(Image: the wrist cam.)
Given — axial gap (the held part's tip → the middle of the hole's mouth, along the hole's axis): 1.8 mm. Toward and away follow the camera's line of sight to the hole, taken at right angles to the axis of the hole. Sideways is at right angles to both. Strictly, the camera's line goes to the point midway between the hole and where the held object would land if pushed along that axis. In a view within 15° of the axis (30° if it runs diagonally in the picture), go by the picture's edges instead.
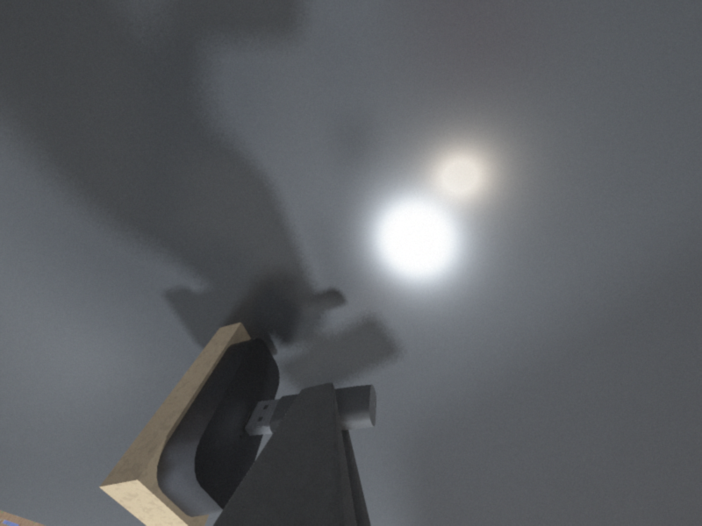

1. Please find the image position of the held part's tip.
(254, 417)
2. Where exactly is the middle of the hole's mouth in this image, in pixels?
(248, 424)
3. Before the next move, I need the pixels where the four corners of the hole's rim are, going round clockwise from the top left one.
(251, 407), (255, 414), (244, 443), (239, 436)
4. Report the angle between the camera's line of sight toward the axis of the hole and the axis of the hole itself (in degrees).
57
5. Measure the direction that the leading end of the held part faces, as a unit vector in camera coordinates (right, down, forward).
[-0.93, 0.25, 0.25]
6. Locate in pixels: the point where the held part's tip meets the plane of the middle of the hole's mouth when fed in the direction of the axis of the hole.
(250, 418)
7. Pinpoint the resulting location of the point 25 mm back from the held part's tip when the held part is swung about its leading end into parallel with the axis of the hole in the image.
(310, 406)
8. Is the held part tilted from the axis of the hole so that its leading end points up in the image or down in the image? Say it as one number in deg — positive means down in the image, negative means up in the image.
-4
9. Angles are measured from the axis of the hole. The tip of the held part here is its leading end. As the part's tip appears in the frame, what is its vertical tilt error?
Tip tilted up
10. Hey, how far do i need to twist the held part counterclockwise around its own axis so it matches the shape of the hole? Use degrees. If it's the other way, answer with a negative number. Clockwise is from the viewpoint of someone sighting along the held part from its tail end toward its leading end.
1
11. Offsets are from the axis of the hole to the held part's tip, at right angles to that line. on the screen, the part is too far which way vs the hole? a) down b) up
b
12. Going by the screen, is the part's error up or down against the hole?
The error is up on the screen.
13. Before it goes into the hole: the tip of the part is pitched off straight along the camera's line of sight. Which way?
Away from the lens
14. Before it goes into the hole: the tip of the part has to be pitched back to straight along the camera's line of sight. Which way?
Toward the lens
